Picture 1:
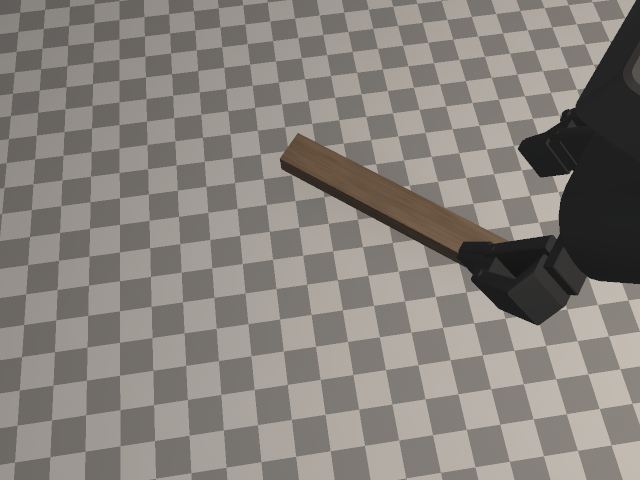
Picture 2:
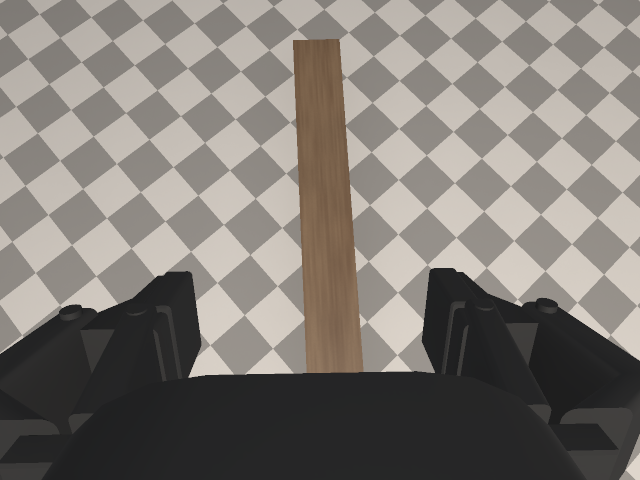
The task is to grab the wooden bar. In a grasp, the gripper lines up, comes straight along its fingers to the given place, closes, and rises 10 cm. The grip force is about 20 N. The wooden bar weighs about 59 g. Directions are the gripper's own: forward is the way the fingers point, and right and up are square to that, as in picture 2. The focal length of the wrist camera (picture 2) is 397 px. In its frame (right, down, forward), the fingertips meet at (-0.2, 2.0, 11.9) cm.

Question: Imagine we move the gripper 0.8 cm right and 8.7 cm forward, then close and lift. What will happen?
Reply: It slips out as the fingers close.
